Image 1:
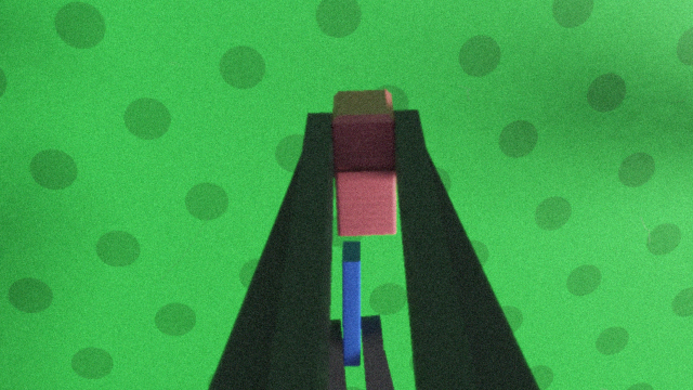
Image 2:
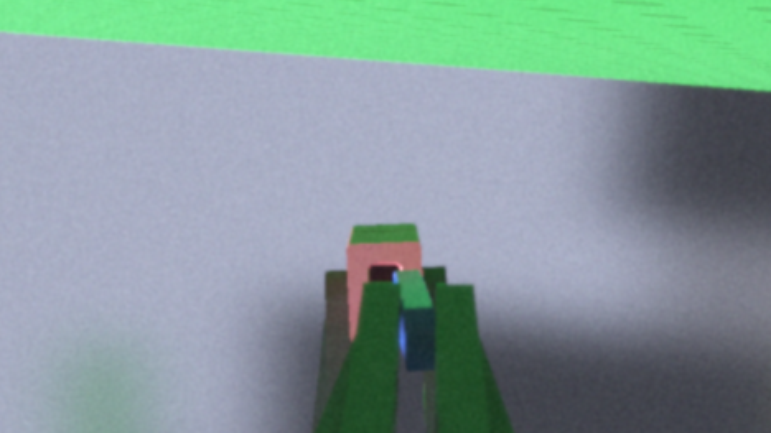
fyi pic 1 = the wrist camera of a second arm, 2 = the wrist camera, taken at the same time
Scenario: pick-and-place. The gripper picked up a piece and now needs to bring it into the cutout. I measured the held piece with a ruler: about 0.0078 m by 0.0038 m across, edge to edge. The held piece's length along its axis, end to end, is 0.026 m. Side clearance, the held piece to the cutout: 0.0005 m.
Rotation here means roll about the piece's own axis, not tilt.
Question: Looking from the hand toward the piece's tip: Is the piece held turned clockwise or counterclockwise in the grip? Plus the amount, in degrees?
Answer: counterclockwise, 4°

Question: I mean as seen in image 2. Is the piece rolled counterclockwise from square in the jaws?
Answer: yes
